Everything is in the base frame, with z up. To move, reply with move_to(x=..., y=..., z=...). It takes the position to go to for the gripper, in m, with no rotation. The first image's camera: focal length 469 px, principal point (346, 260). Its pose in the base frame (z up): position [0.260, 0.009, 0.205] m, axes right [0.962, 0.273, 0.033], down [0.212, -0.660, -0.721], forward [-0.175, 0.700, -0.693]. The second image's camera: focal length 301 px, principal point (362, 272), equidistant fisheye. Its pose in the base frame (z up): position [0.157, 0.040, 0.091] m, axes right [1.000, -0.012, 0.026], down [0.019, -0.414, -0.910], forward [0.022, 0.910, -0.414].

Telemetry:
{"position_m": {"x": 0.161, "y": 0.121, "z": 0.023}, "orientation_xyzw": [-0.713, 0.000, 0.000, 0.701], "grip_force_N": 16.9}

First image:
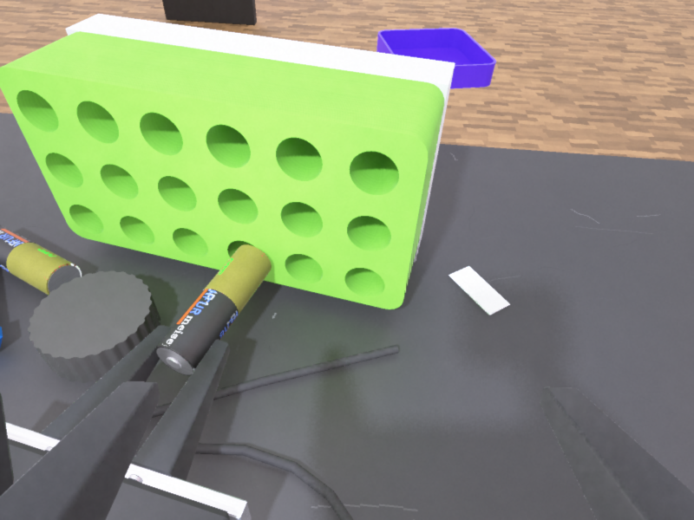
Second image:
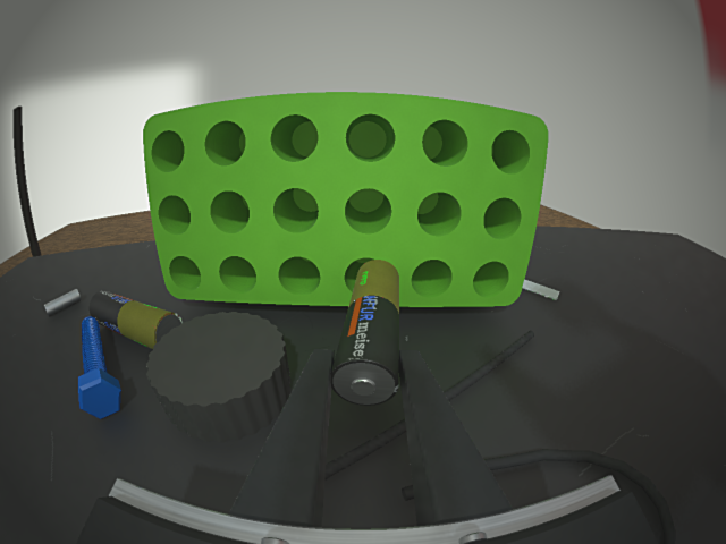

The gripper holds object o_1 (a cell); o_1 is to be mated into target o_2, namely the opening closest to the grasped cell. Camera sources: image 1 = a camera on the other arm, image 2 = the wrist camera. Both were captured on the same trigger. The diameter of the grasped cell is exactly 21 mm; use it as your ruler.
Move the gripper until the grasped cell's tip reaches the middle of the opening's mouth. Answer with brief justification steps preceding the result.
Now at {"x": 0.161, "y": 0.121, "z": 0.023}
Move by {"x": -0.006, "y": 0.001, "z": 0.000}
x: 0.161 - 0.006 = 0.155
y: 0.121 + 0.001 = 0.122
z: 0.023 + 0.000 = 0.023
Final answer: move_to(x=0.155, y=0.122, z=0.023)
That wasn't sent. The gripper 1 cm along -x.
move_to(x=0.151, y=0.121, z=0.023)
